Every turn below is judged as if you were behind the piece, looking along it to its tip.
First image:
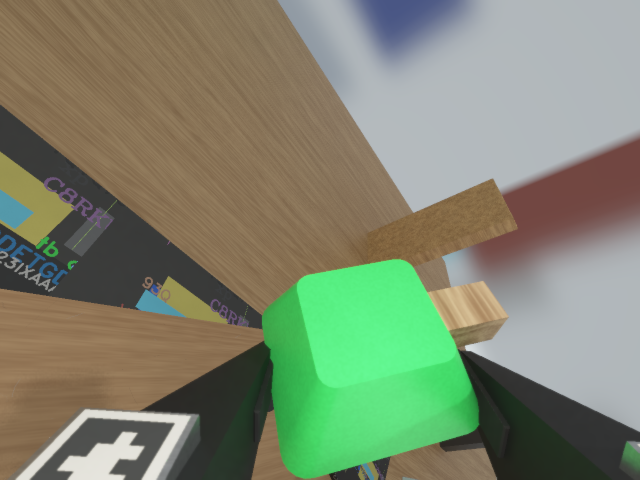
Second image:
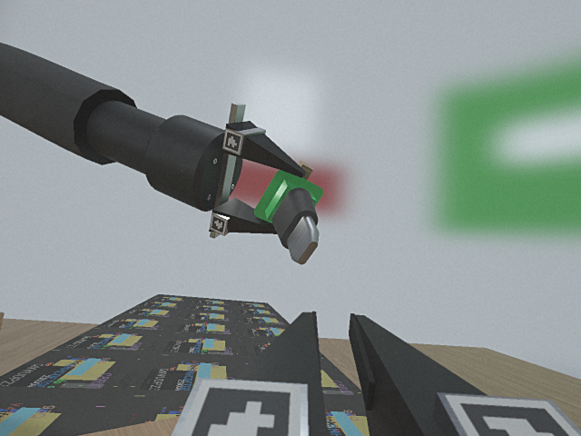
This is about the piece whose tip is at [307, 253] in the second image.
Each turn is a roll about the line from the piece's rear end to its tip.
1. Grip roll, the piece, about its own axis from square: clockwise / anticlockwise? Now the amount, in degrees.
16.7 degrees anticlockwise
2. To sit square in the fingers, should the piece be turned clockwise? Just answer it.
Yes
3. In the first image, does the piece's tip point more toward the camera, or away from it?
Away
